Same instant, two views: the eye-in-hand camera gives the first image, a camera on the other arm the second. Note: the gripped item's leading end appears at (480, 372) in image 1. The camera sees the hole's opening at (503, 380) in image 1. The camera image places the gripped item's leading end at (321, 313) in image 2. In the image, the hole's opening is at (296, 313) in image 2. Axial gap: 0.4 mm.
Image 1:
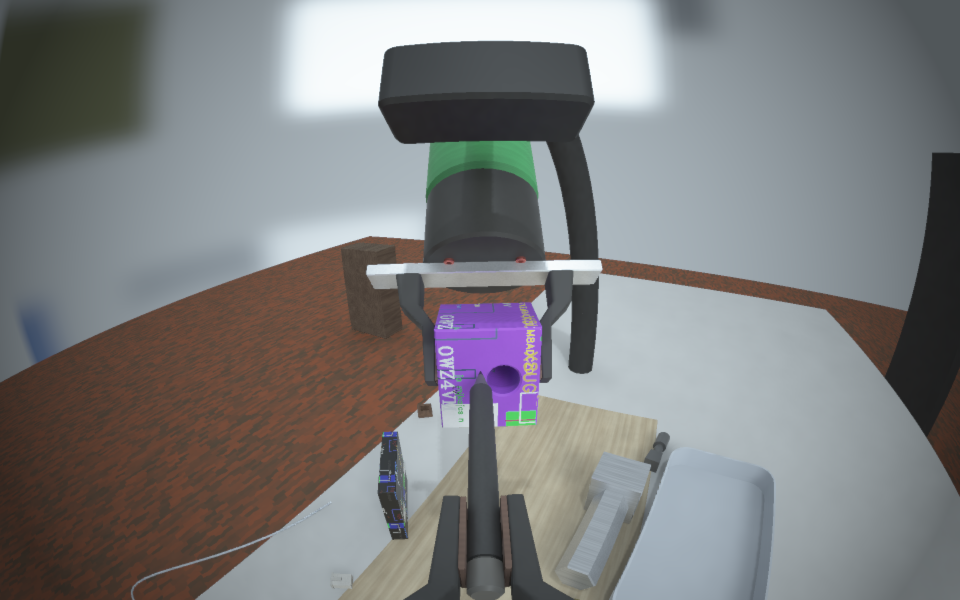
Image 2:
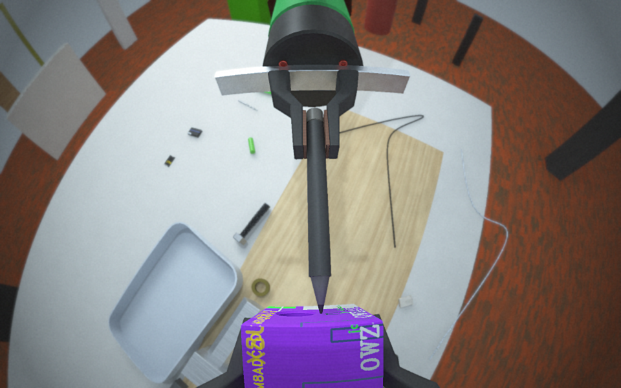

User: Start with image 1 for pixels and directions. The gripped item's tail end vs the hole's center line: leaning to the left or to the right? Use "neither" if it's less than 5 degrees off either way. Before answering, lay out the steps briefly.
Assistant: Leading end at (480, 372)
50 mm back along its center line: (482, 460)
If it were straight, that would be at (483, 452)
The difference has a component of 2.1 px to the left
At about 3.35 px/mm, that's 2.1 / 3.35 = 0.6 mm
Its tail end leans asin(0.6 / 50) = 1° that way, so its leading end points to the right
Answer: neither

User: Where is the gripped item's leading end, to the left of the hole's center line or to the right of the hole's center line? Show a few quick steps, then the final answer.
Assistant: Leading end at (480, 372), hole at (503, 380)
Gap along the axis ≈ 0.4 mm
Pushed straight in, it lands at (480, 371)
Its miss has a component of 22.0 px to the left
Scale that way ≈ 2.41 px/mm
Offset = 22.0 / 2.41 = 9.1 mm
Answer: Left

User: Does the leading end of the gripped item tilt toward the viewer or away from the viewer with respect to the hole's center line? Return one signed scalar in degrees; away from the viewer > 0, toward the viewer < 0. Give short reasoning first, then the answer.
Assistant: If it were straight, the gripped item would be seen about 29° from end-on
It's seen about 33° from end-on
Its tail end leans 33 - 29 = 4° away from the viewer, so its leading end points toward the viewer
Answer: -4

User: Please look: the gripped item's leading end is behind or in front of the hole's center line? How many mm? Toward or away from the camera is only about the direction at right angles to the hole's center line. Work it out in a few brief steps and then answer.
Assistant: Image 1: leading end at (480, 372), hole at (503, 380)
Image 2: leading end at (321, 313), hole at (296, 313)
Let g be the gap along the axis, d the offset away from image 1's camera, and s the offset to the right in image 1
s ≈ -9.1 mm
In image 1 it looks -5.0 mm out along the axis: 0.51 g + 0.86 d + 0.05 s = -5.0
In image 2 it looks -0.4 mm out along the axis: 0.99 g + 0.15 d = -0.4
Solving: g = 0.4 mm, d = -5.5 mm
Answer: In front, 5.5 mm
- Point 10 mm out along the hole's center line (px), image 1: (505, 393)
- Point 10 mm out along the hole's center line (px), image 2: (295, 288)
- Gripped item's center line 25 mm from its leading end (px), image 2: (319, 249)
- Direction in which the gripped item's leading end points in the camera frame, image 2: [0.02, 0.91, -0.40]
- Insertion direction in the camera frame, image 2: [0.03, 0.94, -0.34]
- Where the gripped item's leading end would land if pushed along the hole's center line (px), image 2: (321, 314)

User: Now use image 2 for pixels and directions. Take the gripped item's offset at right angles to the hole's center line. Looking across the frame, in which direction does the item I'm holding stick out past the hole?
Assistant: To the right.

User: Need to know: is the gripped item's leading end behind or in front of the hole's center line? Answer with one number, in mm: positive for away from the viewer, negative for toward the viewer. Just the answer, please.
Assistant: -5.0
